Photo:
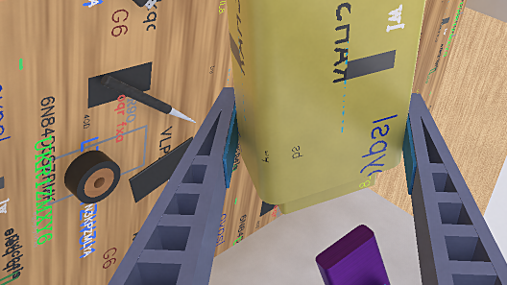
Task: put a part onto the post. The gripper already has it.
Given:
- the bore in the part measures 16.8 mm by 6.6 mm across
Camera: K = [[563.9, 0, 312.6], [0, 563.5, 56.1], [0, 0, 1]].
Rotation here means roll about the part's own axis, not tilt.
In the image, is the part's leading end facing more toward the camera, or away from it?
Away

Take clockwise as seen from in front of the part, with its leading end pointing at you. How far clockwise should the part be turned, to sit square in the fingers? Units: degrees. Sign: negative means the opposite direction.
-25

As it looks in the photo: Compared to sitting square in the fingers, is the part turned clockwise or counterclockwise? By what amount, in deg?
Counterclockwise, 25°
